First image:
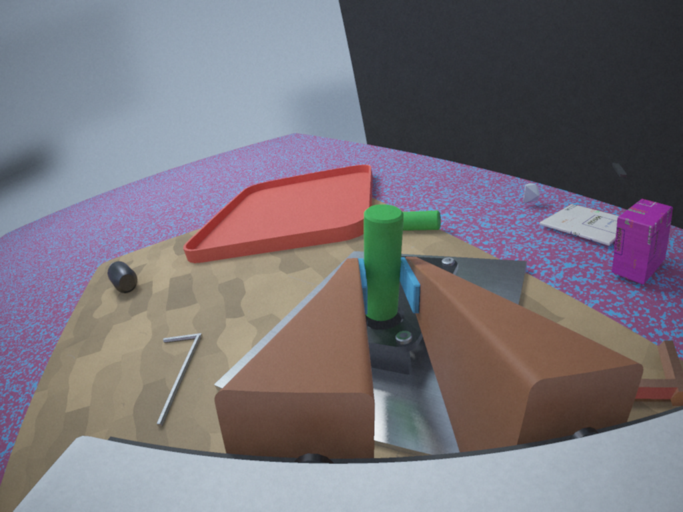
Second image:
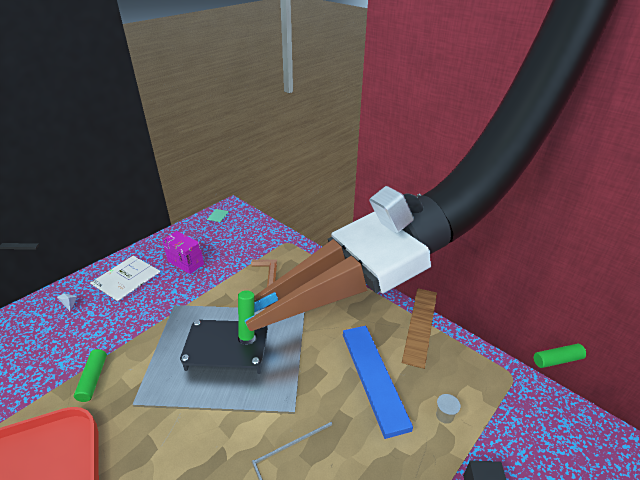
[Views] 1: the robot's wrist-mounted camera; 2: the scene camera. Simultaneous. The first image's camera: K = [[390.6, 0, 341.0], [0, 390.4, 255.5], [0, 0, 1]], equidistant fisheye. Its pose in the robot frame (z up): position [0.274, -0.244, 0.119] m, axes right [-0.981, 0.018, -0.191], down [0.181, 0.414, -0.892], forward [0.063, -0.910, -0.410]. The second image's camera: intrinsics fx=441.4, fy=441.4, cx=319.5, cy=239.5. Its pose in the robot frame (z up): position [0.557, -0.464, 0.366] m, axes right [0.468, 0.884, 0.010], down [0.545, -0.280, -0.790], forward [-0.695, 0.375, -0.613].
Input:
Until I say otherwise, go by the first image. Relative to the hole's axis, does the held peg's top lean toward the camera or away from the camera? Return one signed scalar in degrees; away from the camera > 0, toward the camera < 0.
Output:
-8.3
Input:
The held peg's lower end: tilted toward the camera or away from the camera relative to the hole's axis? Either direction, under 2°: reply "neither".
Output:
Away
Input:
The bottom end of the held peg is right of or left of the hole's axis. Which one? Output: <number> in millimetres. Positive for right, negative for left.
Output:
-1
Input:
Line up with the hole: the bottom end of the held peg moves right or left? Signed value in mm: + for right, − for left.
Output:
1
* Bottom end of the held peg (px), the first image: [380, 310]
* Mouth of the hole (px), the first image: [383, 317]
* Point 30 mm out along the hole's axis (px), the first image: [373, 257]
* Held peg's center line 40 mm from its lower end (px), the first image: [383, 232]
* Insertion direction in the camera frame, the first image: [0.19, 0.89, 0.41]
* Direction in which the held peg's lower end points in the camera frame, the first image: [0.03, 0.84, 0.54]
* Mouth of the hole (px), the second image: [247, 337]
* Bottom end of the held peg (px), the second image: [246, 336]
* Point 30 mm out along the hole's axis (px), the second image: [244, 316]
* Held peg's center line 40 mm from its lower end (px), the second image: [246, 302]
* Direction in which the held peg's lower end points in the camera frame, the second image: [-0.07, 0.90, 0.44]
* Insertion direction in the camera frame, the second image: [-0.01, 0.79, 0.61]
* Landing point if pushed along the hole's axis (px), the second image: [246, 338]
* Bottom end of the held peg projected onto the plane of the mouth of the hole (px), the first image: [381, 316]
